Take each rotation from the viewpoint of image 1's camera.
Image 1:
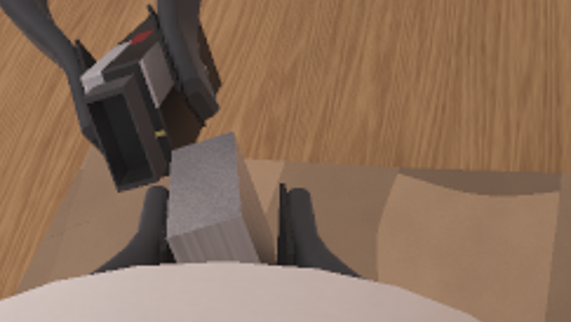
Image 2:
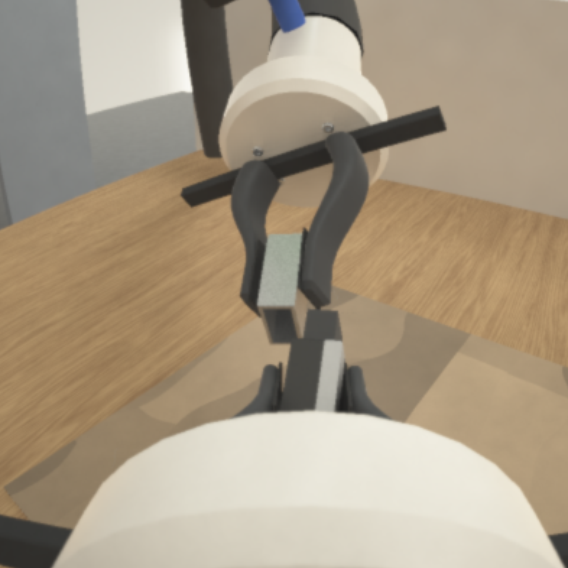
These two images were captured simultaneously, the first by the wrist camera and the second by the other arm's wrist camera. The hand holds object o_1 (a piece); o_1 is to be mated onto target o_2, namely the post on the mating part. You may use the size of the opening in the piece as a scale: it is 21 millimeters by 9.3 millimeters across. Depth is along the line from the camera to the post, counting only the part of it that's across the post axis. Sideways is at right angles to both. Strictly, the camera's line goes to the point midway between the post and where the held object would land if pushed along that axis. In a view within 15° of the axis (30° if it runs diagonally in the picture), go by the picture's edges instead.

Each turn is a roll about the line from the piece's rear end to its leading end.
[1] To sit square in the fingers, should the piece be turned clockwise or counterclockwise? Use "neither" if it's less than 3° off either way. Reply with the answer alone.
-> clockwise
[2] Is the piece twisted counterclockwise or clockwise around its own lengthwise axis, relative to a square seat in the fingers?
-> counterclockwise
